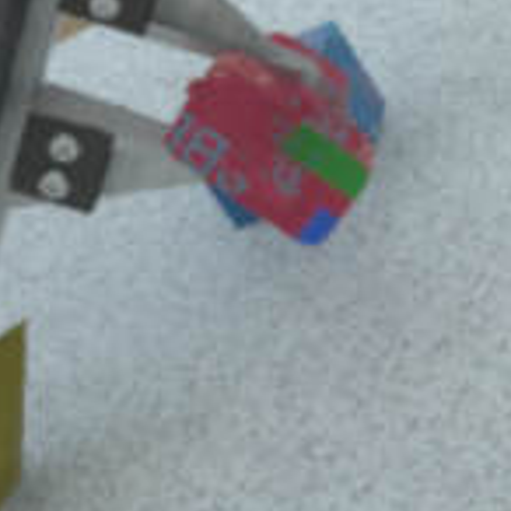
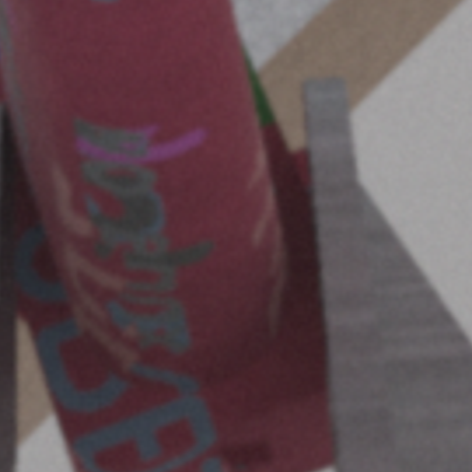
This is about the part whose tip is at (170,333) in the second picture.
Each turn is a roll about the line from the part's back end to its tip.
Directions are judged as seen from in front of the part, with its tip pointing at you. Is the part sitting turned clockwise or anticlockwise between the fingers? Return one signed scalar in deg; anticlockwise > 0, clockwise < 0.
-17.0

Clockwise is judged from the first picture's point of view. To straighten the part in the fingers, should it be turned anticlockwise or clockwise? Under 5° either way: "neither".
anticlockwise
